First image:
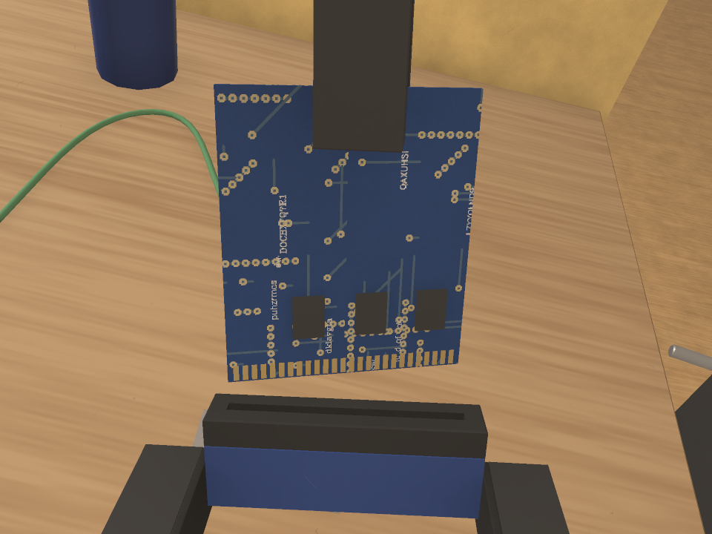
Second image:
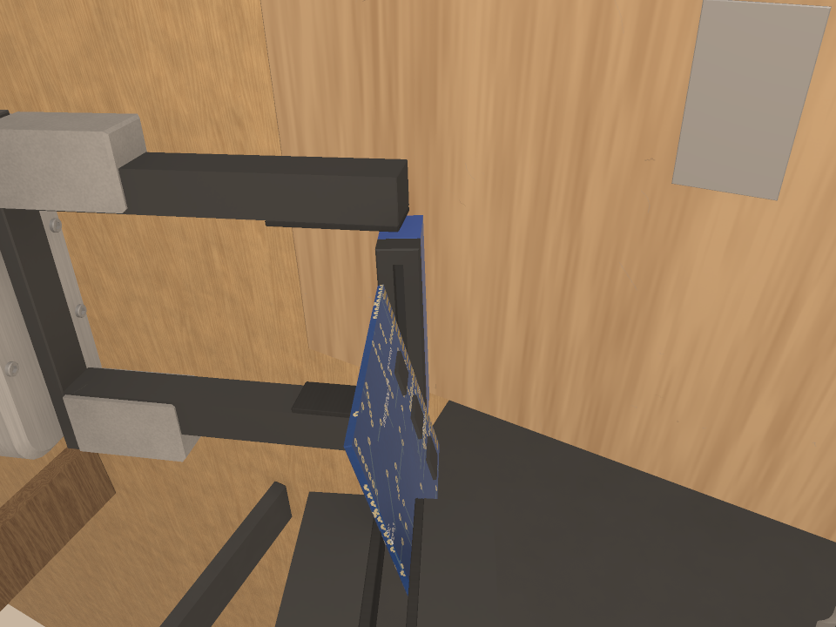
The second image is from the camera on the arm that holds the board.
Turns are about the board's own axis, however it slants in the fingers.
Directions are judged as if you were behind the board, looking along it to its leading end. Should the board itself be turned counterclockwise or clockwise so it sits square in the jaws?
Clockwise
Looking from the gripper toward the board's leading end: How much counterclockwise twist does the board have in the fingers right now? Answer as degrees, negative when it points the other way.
18
